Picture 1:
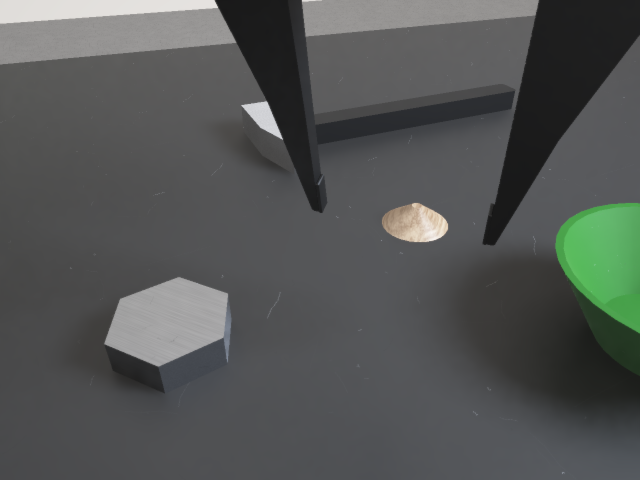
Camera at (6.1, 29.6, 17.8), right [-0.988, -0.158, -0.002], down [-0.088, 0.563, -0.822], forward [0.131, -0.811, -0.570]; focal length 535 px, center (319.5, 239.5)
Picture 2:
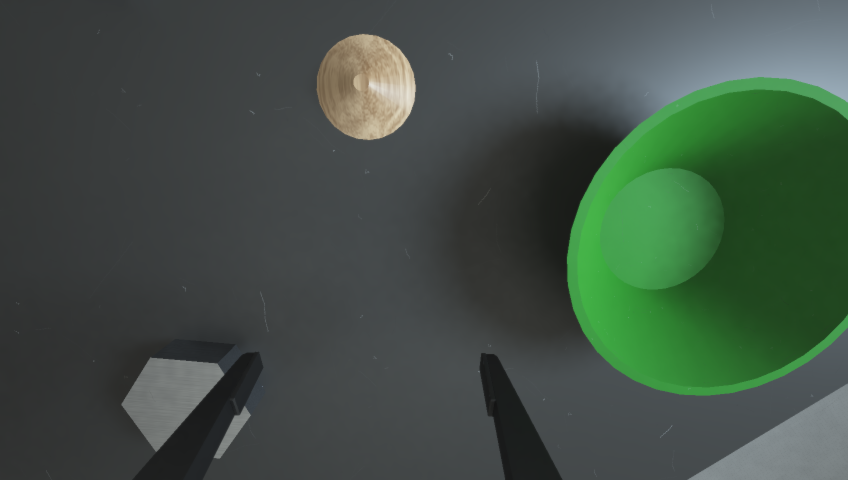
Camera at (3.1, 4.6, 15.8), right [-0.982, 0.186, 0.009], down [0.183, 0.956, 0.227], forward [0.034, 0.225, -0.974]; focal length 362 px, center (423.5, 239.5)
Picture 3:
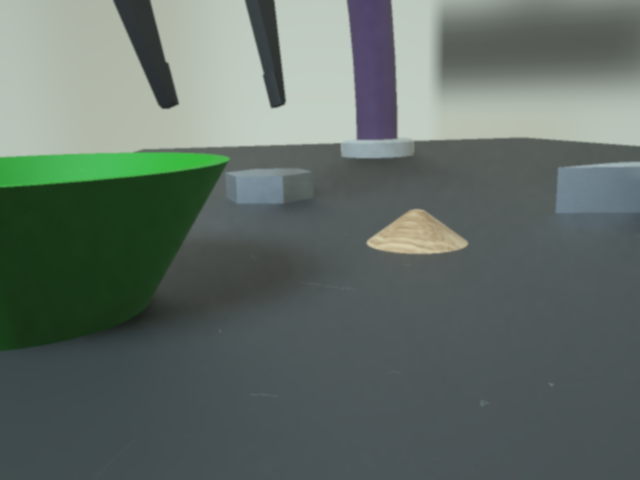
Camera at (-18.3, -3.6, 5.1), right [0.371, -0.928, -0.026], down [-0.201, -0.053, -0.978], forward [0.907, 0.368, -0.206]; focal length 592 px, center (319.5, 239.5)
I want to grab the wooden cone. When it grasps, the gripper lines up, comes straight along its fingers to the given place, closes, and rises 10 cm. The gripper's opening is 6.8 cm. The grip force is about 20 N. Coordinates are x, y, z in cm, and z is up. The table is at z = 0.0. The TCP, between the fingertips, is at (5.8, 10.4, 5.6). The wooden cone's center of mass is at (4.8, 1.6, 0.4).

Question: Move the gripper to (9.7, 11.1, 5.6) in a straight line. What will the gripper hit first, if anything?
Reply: Nothing
